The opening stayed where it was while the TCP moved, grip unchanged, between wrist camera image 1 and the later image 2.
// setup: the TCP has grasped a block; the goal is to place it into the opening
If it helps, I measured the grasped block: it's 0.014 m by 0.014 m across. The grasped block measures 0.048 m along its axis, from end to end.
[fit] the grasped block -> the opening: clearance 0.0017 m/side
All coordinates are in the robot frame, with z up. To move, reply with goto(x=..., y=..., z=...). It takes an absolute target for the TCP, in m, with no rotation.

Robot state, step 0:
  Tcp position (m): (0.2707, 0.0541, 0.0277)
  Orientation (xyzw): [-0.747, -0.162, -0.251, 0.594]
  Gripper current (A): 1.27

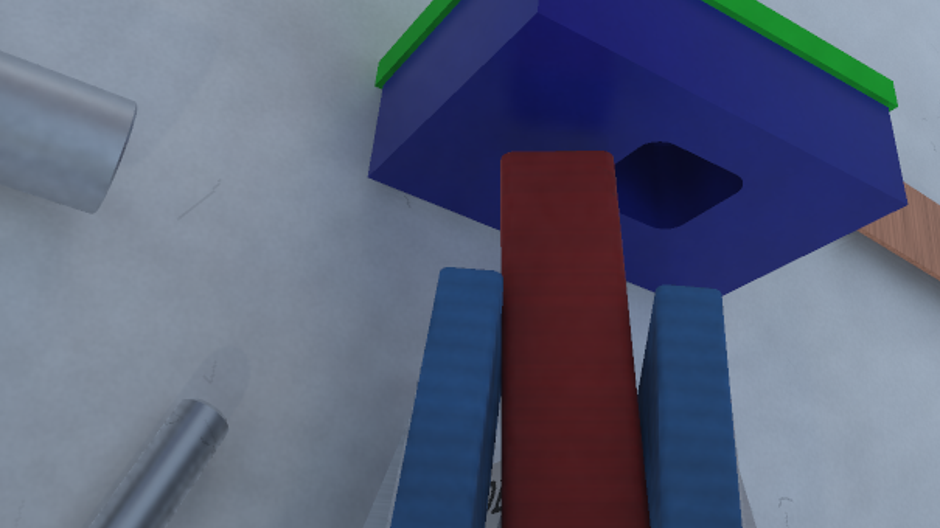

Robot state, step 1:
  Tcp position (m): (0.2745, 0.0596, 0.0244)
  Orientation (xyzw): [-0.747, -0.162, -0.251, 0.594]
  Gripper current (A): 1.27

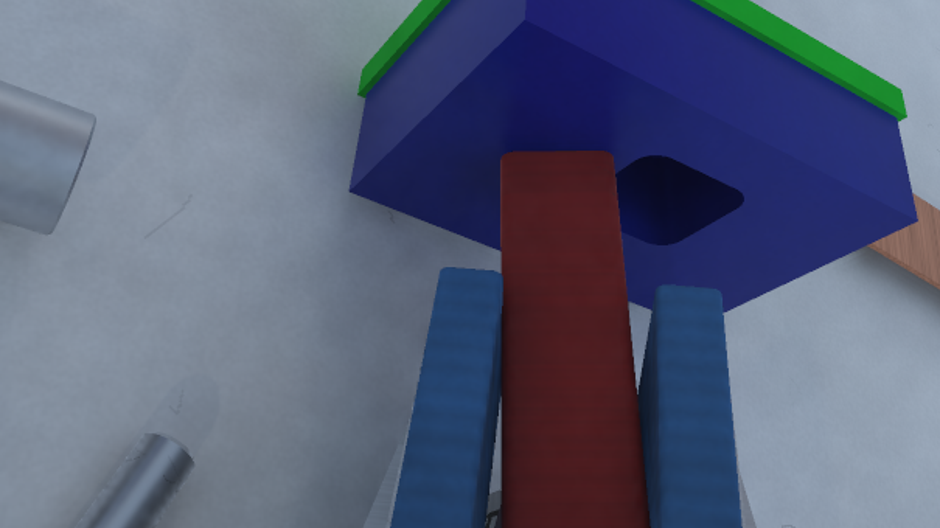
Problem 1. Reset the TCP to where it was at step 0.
goto(x=0.2707, y=0.0541, z=0.0277)
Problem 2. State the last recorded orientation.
[-0.747, -0.162, -0.251, 0.594]
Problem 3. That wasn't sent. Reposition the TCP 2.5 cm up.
goto(x=0.2745, y=0.0596, z=0.0494)
